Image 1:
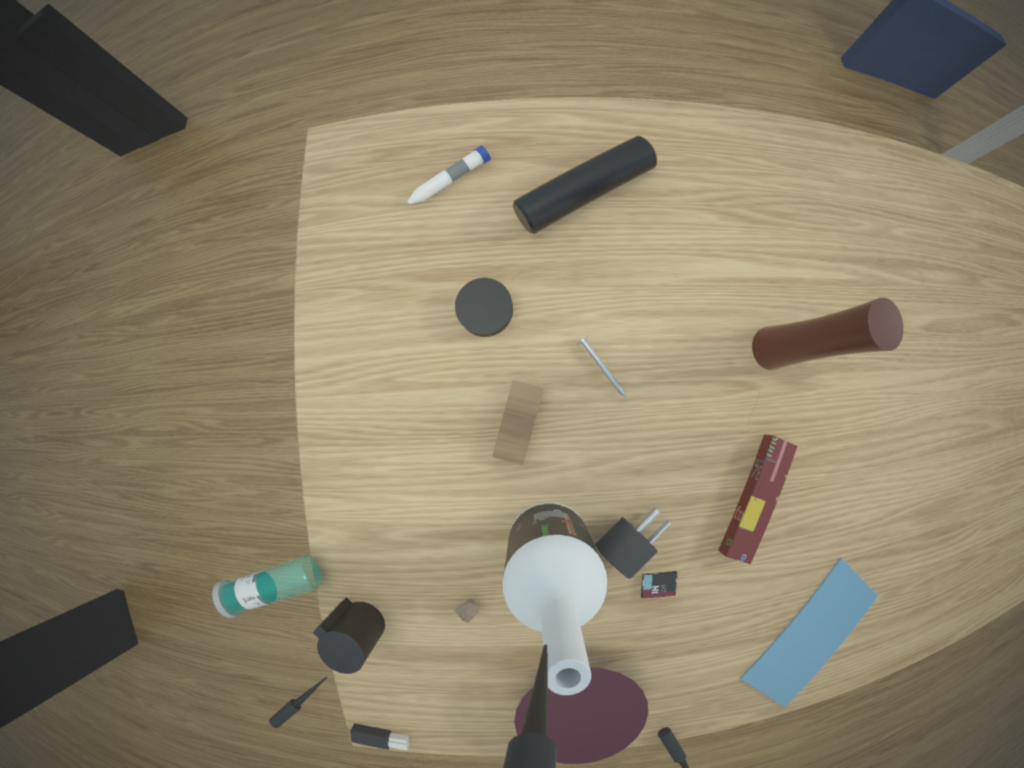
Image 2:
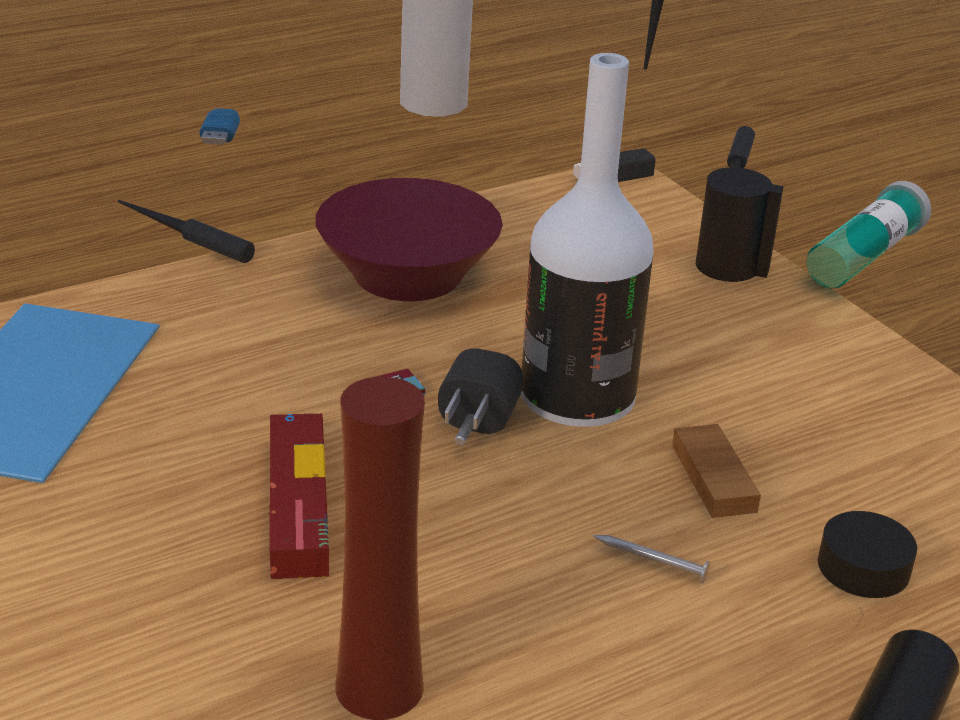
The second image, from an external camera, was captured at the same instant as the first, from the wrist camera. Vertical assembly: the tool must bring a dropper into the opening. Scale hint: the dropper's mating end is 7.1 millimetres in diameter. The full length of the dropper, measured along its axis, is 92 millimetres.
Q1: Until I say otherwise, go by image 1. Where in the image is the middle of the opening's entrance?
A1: (568, 678)
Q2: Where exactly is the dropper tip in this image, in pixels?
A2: (545, 646)
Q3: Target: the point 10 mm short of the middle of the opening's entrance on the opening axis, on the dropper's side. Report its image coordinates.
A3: (570, 694)
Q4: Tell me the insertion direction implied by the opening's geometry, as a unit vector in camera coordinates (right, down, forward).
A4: [0.02, 0.02, 1.00]
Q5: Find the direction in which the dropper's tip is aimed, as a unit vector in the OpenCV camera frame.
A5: [0.11, 0.01, 0.99]
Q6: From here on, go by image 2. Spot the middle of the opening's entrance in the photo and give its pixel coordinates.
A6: (609, 59)
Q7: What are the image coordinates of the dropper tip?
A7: (645, 69)
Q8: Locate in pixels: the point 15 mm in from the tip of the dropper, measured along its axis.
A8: (651, 32)
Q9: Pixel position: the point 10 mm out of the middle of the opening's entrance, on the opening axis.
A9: (611, 36)
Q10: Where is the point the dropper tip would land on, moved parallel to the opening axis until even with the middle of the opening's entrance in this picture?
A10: (645, 69)
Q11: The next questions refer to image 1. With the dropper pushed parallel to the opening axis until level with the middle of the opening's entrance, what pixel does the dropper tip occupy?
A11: (545, 645)
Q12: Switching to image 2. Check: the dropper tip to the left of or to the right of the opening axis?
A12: Right
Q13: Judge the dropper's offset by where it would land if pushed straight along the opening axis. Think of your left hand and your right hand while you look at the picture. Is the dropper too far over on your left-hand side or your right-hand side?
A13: It's too far over on the right-hand side.
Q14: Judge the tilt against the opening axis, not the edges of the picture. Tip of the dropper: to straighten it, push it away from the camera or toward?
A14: Away
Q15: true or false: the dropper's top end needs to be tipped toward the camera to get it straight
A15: true
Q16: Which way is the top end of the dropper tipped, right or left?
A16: It's tipped right.
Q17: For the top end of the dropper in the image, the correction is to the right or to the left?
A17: left
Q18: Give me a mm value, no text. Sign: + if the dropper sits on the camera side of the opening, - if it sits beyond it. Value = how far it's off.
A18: 6.9
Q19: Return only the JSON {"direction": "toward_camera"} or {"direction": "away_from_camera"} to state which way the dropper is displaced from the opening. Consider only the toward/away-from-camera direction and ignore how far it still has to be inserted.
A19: {"direction": "toward_camera"}
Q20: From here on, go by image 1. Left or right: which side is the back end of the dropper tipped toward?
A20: Left
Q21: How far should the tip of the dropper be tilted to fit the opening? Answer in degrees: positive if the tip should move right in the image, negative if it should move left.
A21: -5.2°
